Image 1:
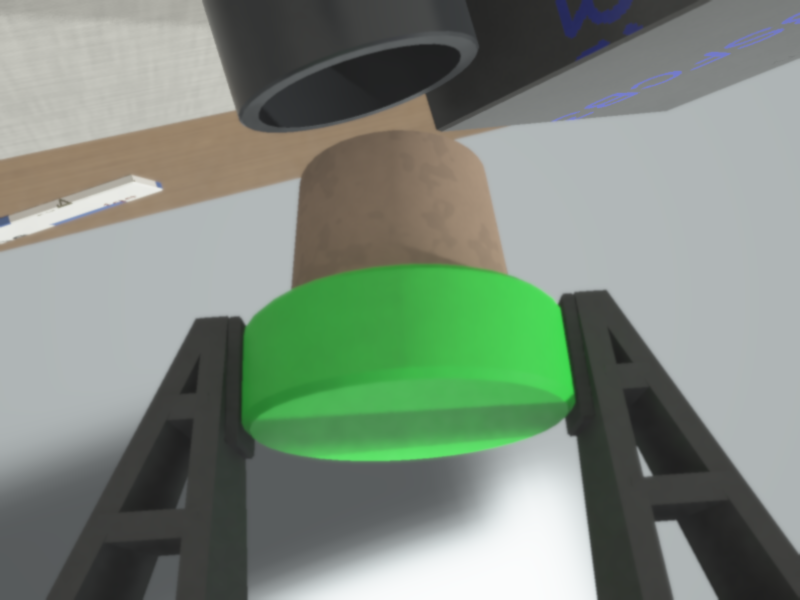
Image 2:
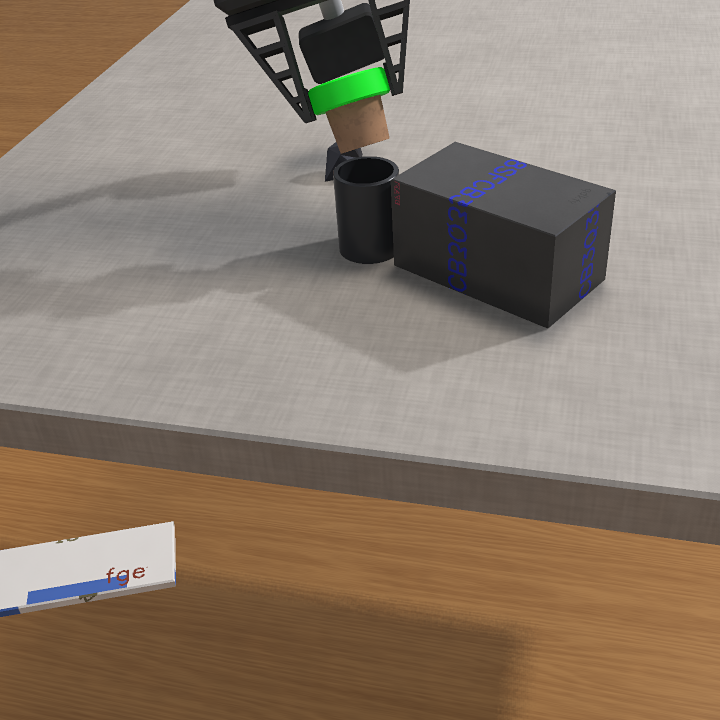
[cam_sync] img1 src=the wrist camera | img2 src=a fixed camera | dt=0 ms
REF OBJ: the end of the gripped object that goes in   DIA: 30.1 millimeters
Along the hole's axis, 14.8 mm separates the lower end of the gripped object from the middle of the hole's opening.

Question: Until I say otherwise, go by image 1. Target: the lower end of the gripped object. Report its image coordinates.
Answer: (393, 187)

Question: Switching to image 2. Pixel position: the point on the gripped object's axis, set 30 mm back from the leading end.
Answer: (348, 90)

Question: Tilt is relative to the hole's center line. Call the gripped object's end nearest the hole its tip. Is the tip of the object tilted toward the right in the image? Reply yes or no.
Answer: yes

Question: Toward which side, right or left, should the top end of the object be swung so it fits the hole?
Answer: right

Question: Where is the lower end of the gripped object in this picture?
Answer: (365, 146)

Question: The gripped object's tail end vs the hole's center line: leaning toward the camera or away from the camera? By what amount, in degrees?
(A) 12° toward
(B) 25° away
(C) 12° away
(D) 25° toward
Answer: B

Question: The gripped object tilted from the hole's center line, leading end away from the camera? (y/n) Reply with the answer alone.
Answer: No

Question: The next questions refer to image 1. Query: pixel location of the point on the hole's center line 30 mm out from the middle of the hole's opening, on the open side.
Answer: (420, 286)

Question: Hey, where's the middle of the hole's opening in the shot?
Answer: (360, 89)

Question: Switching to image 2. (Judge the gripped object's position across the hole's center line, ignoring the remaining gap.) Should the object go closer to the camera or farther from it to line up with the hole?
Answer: Farther

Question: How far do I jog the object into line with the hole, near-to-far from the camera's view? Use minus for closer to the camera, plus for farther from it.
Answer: +1.0 mm

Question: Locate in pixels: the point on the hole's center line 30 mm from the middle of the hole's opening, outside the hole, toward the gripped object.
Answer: (362, 118)

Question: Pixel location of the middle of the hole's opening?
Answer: (365, 170)

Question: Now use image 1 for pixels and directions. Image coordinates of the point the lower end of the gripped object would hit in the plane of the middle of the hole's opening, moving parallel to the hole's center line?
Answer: (363, 90)

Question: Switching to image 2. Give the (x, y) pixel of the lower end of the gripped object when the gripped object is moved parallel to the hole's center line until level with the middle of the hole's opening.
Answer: (366, 171)

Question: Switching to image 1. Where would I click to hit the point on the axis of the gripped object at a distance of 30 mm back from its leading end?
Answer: (406, 381)
